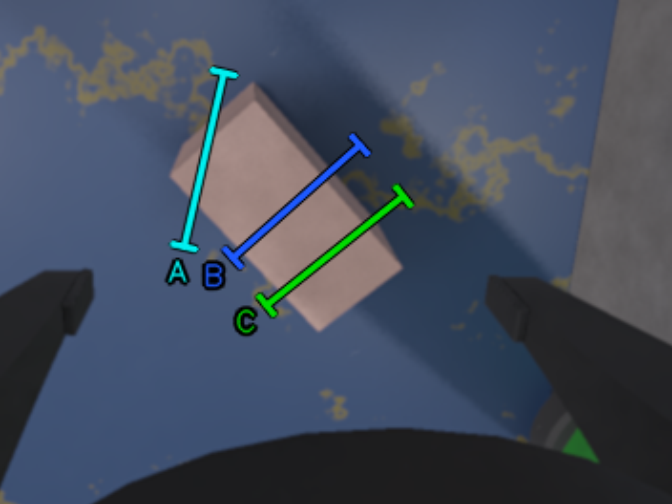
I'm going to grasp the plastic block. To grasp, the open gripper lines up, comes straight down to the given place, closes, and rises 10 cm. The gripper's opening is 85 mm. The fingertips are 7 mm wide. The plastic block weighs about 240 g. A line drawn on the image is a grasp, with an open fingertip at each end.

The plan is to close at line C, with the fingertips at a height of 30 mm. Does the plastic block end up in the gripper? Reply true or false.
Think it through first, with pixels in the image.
Open fingertips: (266, 305) and (403, 196)
Way in: clear.
The fingers overlap it by 29 mm from their tips.
Width at the pads: 46 mm
Once gripped, the pads press on it head-on.
Weight: about 240 g
Center of mass: (284, 202), 34 mm horizontally from the middle of where it's gripped
The pads can hold that.
Answer: true
